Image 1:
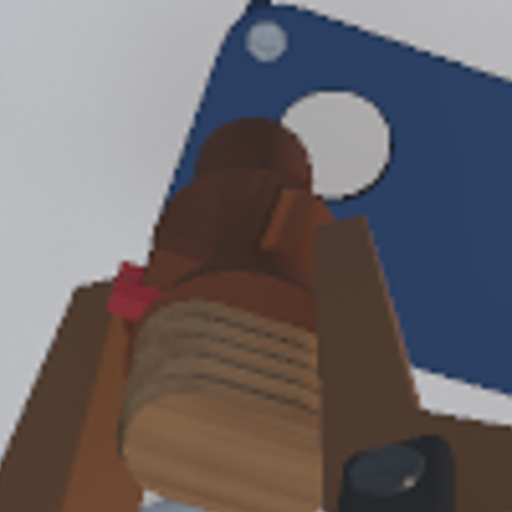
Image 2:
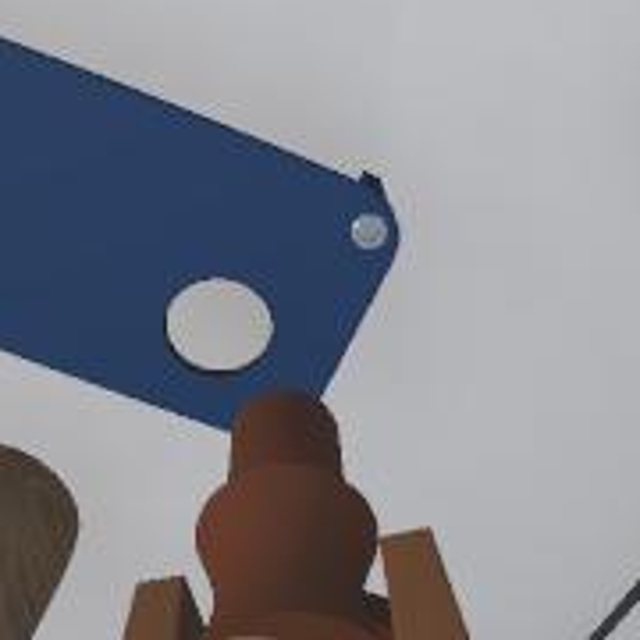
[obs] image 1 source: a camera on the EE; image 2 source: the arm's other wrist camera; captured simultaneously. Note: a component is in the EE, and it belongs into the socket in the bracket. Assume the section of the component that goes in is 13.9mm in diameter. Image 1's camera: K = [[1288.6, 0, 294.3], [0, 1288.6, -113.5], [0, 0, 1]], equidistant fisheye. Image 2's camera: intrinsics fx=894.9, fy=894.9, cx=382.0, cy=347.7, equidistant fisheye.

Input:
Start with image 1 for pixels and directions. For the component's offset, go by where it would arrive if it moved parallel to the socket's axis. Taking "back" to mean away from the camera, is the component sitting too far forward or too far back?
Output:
too far forward
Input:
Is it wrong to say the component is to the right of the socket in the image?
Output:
Yes
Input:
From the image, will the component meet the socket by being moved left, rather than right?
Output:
No
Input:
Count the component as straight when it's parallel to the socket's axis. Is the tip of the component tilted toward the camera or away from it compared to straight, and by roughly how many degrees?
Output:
Toward the camera, 3.5°
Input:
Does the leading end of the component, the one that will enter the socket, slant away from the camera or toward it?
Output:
toward
